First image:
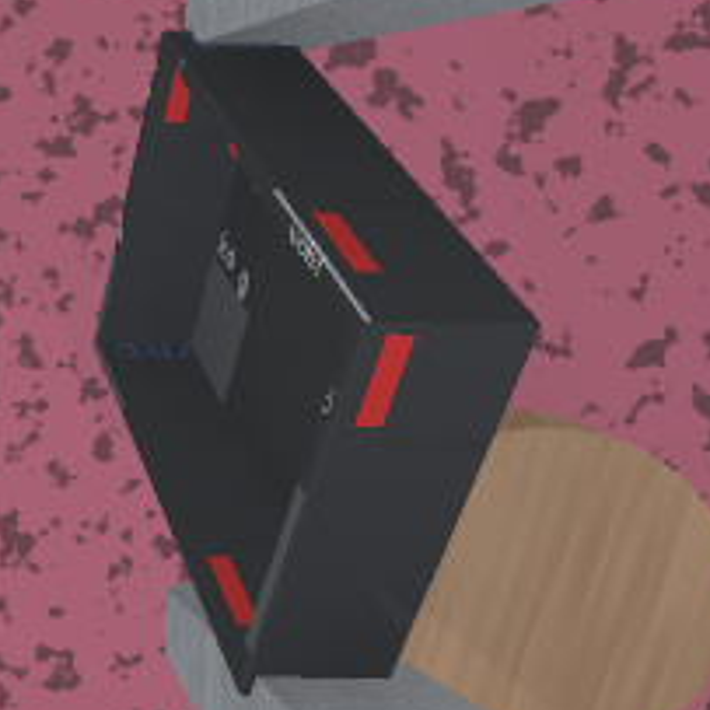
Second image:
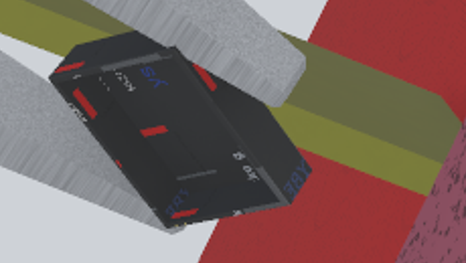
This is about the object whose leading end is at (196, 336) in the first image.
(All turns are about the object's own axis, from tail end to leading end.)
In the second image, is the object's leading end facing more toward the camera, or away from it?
toward

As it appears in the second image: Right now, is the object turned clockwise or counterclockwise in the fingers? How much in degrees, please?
30° clockwise

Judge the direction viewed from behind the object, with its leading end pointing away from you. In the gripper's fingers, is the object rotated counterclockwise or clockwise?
counterclockwise
